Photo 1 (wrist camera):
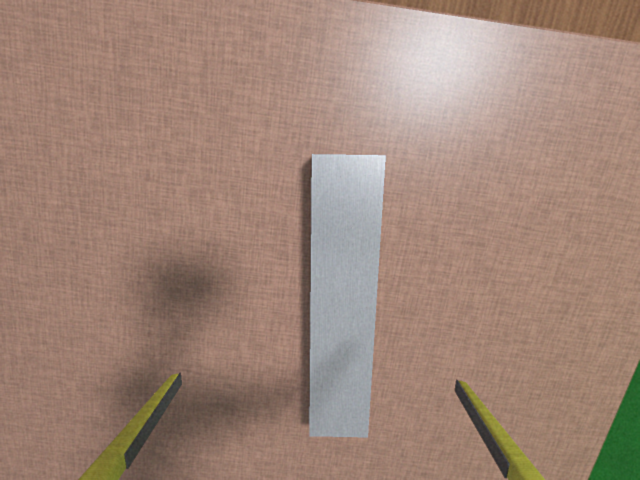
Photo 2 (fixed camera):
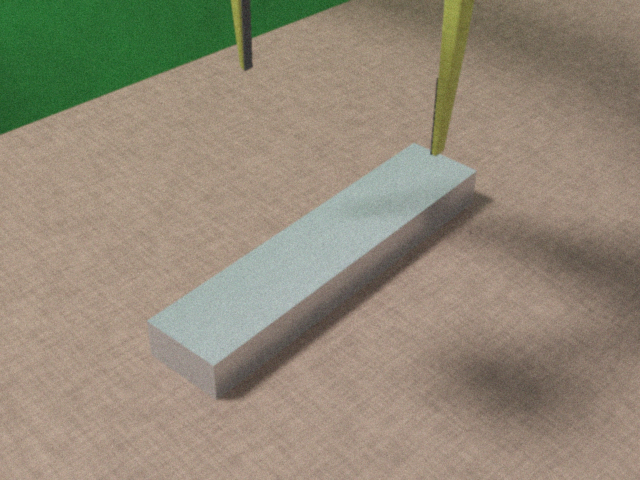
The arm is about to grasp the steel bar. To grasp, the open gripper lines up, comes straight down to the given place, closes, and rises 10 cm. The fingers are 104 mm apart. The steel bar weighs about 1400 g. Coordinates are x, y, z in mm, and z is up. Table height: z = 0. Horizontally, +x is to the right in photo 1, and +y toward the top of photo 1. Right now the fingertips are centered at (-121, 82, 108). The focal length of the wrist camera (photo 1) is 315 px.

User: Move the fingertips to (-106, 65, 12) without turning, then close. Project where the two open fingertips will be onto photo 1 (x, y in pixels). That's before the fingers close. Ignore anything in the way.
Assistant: (266, 307) and (418, 311)

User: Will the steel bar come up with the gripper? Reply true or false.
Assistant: true
